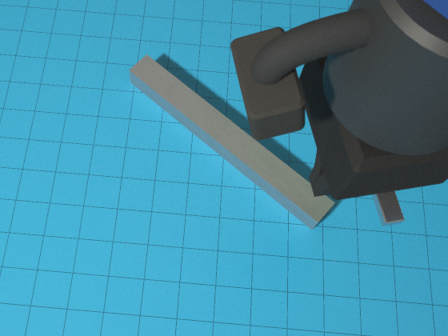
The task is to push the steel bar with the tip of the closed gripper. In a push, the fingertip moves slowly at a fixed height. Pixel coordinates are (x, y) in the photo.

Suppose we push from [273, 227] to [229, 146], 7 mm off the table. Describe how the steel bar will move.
It slides, and turns counterclockwise by about 15° (seen from above).
